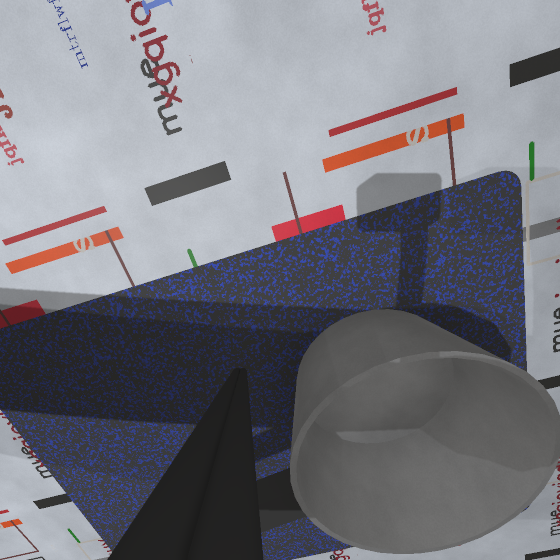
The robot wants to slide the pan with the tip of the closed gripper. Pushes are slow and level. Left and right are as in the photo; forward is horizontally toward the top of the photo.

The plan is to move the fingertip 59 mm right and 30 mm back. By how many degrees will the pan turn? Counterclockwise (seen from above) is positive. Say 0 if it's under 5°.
0

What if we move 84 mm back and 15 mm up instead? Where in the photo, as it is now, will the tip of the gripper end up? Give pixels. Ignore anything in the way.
[243, 504]

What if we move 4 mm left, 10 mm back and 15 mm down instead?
[239, 369]

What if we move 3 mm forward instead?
[240, 366]
